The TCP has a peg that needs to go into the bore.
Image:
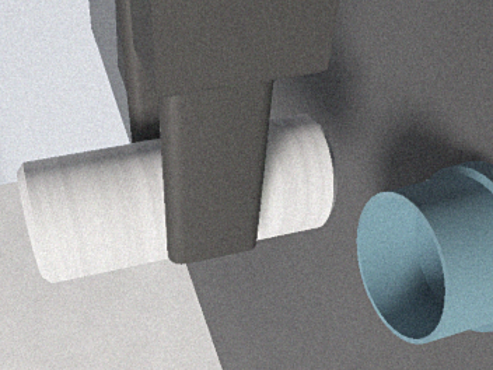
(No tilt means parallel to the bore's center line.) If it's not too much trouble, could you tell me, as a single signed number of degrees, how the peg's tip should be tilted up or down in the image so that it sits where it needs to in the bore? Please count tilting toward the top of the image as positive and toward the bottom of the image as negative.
+3°

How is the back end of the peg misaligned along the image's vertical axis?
Tilted up

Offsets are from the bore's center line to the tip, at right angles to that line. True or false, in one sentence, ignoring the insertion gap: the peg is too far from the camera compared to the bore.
True, it is too far from the camera.

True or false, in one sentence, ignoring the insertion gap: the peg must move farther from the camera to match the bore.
False, it must not move farther from the camera.

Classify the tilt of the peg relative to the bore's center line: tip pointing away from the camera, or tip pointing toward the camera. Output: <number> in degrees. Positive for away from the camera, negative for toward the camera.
-1

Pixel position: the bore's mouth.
[397, 269]

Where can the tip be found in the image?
[314, 170]

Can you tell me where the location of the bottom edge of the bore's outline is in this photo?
[413, 338]

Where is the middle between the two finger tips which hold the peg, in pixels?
[191, 202]

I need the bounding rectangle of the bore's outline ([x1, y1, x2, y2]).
[359, 197, 445, 338]

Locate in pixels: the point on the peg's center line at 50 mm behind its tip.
[136, 204]

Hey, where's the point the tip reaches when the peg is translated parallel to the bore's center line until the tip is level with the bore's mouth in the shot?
[325, 168]

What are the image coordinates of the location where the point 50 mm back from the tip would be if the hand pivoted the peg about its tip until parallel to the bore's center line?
[138, 213]

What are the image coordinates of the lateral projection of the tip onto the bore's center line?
[385, 272]
